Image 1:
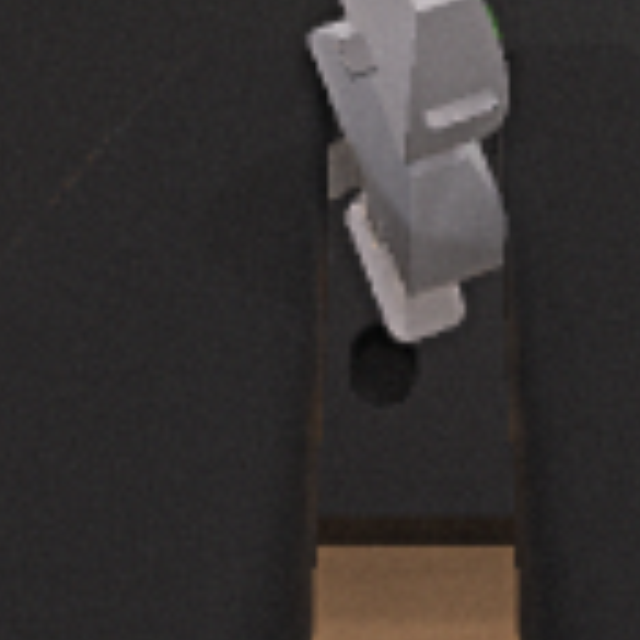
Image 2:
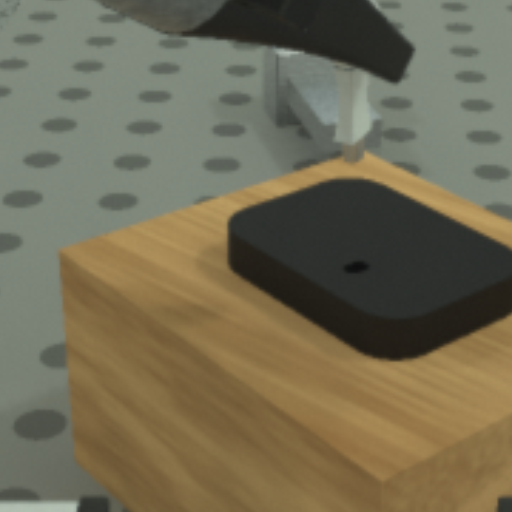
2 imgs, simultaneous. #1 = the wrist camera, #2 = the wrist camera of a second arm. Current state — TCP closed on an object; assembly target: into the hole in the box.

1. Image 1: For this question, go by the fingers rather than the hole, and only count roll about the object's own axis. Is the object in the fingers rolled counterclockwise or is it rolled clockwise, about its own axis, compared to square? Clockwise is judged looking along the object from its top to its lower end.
Counterclockwise

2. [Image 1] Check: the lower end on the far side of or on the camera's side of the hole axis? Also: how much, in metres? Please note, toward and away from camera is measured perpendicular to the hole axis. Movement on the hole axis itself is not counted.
Camera's side, 0.003 m

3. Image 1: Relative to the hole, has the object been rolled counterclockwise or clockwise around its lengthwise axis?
Counterclockwise

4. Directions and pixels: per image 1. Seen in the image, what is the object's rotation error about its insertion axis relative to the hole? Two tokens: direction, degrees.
anticlockwise 21

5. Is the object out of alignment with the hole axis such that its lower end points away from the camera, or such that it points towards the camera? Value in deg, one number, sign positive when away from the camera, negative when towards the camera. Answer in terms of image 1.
4
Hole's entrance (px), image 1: [383, 362]
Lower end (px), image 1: [403, 285]
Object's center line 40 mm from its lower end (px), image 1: [418, 62]
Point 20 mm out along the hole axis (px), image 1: [379, 272]
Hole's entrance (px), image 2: [355, 266]
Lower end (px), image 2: [353, 157]
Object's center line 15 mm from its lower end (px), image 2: [352, 90]
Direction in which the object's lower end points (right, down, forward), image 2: [0.02, 0.85, 0.53]
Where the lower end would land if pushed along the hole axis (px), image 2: [349, 274]
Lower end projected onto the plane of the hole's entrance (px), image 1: [405, 406]

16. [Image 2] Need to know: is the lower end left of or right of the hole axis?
Left

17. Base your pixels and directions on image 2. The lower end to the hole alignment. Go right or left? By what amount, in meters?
Right, 0.001 m
